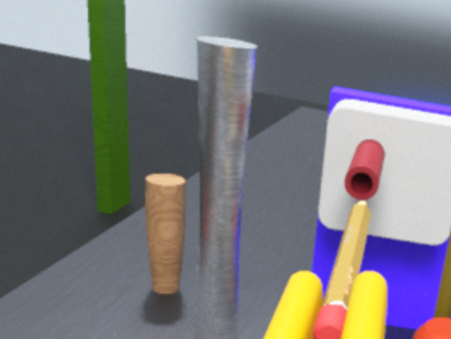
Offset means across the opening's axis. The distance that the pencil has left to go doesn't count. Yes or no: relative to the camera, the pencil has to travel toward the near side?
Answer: Yes

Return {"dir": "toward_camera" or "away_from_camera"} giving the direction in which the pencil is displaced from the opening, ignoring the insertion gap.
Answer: {"dir": "away_from_camera"}

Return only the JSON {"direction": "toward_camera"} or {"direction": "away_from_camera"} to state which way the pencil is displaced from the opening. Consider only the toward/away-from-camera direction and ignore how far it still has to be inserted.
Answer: {"direction": "away_from_camera"}

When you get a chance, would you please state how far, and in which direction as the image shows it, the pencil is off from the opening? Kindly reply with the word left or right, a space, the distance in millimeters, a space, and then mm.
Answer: right 2.7 mm
